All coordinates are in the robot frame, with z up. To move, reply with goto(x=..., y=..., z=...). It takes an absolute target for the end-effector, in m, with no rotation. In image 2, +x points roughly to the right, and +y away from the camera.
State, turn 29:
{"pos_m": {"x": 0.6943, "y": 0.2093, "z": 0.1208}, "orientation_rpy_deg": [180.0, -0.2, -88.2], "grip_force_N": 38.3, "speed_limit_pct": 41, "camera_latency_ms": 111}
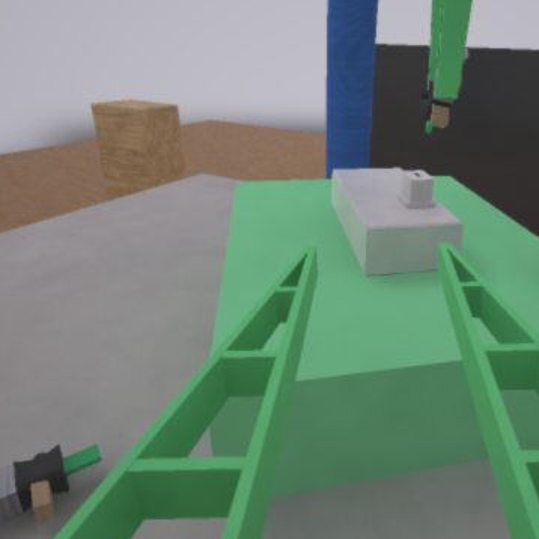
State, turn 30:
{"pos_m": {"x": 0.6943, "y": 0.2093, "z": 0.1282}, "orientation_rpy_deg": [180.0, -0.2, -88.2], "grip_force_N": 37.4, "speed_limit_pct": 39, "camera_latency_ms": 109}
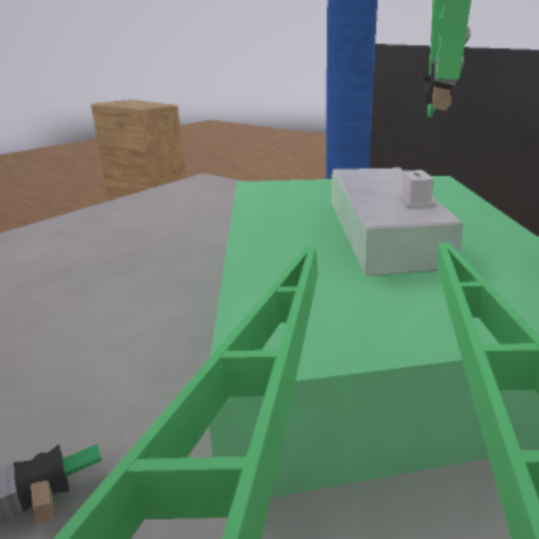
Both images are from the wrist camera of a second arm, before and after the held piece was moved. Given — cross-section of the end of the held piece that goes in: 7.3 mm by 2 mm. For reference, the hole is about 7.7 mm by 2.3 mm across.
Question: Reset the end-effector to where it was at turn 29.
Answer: goto(x=0.6943, y=0.2093, z=0.1208)
